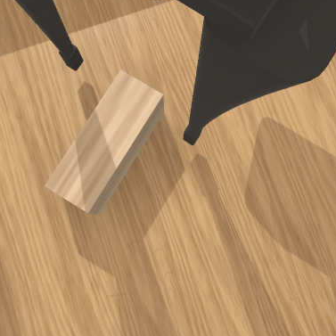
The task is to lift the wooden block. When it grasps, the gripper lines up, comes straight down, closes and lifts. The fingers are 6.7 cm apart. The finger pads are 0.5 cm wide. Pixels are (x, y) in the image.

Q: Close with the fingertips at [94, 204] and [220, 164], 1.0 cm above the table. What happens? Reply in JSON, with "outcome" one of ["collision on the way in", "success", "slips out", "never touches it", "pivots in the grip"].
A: {"outcome": "collision on the way in"}
